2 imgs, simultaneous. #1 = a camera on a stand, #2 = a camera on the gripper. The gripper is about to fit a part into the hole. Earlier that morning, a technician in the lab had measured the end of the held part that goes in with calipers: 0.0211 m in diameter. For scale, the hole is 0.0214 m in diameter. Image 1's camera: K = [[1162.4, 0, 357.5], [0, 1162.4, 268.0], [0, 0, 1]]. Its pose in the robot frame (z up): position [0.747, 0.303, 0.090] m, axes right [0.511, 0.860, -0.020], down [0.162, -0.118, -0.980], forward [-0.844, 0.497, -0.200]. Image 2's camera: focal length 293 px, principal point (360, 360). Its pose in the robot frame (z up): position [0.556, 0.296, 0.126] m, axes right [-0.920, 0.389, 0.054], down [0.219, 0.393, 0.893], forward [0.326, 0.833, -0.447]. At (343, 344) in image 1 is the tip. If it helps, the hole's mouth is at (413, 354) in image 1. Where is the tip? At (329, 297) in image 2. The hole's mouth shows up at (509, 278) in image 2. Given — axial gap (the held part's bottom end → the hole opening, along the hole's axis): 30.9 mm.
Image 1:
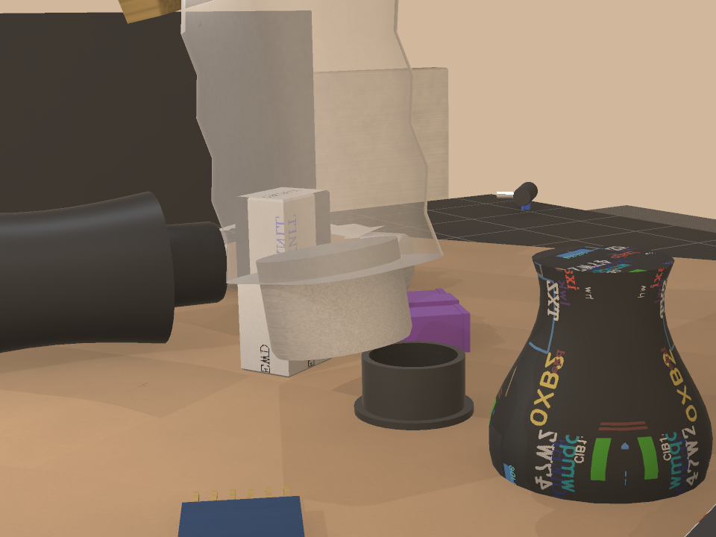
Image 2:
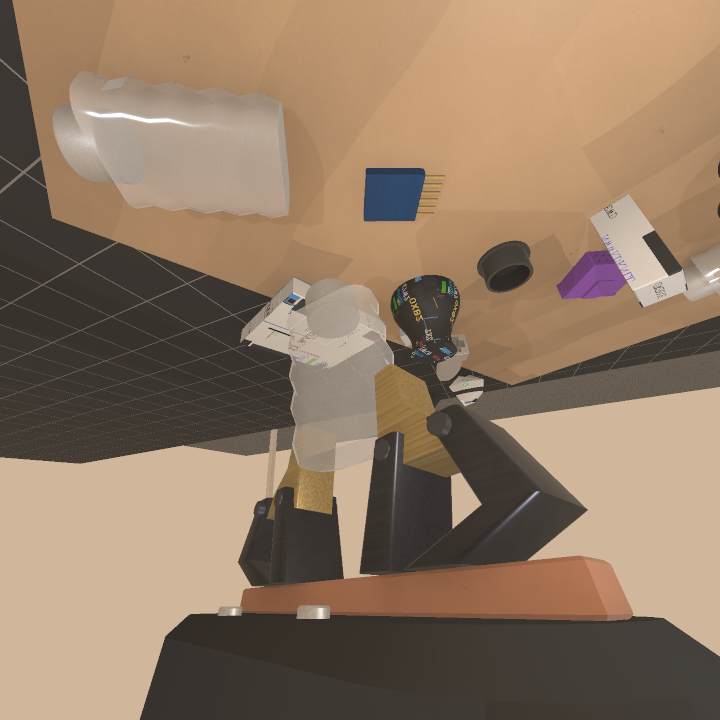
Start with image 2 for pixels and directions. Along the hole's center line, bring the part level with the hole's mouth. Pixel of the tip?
(329, 245)
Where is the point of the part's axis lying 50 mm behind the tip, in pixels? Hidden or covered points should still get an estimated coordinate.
(347, 400)
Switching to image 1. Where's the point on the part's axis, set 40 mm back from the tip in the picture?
(296, 74)
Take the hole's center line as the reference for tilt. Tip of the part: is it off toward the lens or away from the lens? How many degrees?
Toward the lens, 6°
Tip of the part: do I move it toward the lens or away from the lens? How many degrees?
Away from the lens, 6°
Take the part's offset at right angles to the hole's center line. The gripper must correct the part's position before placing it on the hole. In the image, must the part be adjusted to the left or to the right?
To the right
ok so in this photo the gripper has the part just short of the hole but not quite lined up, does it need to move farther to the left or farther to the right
farther to the right
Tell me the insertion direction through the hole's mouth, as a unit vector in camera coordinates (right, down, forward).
[0.02, 0.98, 0.20]
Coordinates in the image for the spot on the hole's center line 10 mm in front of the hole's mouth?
(412, 314)
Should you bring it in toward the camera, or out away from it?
Out away from it
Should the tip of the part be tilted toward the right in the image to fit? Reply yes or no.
no
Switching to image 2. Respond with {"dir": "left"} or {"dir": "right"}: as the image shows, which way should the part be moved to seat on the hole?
{"dir": "right"}
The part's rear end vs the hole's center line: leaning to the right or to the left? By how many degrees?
Right, 9°
